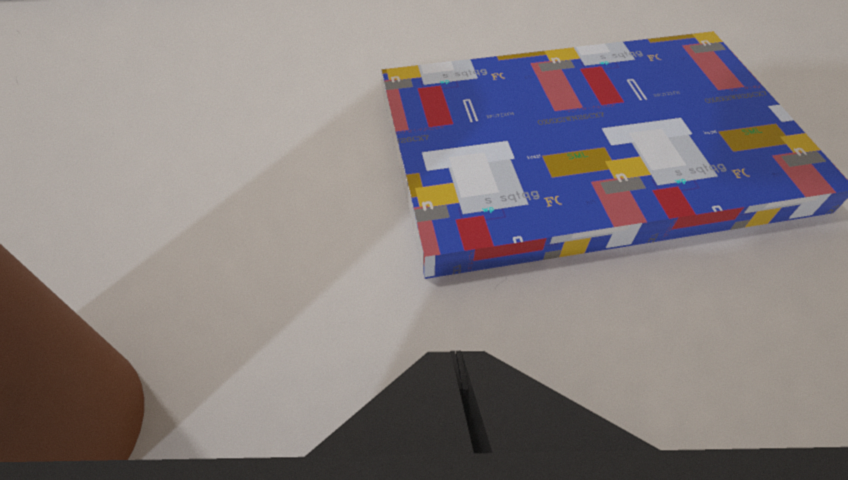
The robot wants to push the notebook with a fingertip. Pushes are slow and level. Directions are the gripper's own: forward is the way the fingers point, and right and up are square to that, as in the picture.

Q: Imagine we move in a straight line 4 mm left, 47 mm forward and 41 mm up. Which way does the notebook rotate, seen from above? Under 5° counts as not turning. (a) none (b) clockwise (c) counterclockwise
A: b

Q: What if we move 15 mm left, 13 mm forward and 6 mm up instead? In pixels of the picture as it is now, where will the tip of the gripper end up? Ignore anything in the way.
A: (402, 329)

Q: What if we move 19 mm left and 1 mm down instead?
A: (387, 372)

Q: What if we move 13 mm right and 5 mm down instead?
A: (501, 383)
